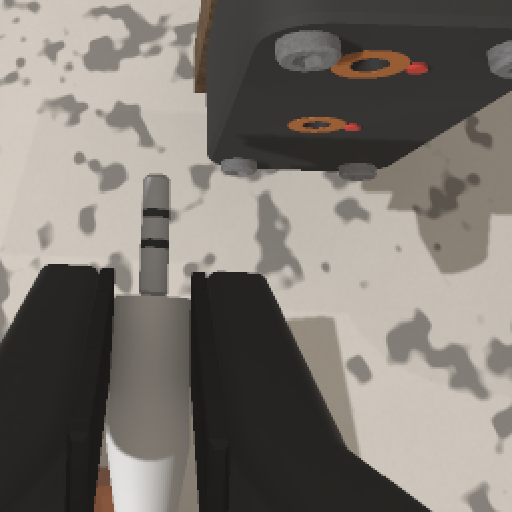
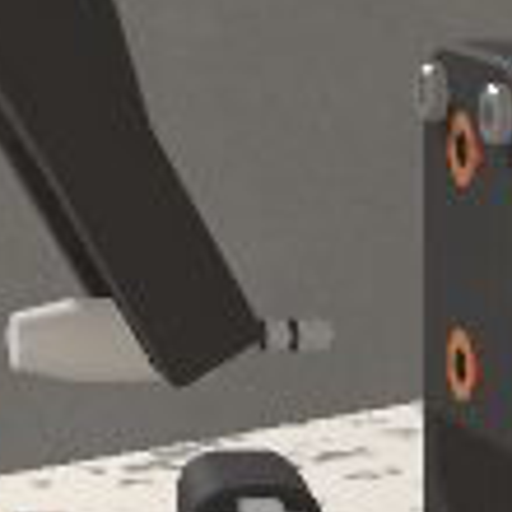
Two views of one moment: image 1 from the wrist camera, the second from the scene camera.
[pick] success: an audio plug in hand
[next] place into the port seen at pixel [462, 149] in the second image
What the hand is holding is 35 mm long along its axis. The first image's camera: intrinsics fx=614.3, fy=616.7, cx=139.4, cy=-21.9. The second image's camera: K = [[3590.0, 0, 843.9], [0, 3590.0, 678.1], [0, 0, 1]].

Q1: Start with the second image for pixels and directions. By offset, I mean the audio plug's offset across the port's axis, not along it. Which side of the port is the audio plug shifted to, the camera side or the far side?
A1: The far side, 24.7 mm.
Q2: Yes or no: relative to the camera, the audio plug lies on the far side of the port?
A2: Yes
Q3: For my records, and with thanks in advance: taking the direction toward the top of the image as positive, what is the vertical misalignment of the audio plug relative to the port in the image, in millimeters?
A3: -19.1 mm
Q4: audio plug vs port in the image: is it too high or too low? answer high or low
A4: low
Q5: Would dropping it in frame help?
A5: No
